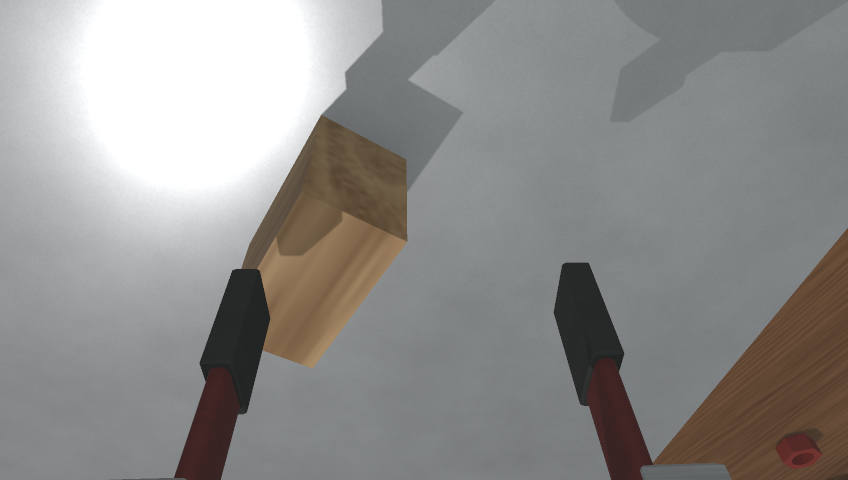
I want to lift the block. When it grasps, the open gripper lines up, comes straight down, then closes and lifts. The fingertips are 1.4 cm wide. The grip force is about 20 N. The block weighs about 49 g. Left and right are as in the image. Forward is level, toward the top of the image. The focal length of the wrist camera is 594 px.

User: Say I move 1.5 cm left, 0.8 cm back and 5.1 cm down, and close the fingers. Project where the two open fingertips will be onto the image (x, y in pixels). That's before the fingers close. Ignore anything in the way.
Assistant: (250, 205) and (473, 201)

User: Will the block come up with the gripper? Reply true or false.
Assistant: true

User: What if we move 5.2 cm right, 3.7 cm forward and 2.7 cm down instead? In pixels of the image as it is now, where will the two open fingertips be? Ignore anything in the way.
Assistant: (475, 104) and (764, 100)

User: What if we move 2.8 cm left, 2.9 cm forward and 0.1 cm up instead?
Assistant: (110, 198) and (447, 192)

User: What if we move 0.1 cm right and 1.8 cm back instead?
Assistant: (280, 344) and (552, 338)

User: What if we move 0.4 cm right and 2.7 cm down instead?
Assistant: (298, 230) and (552, 225)
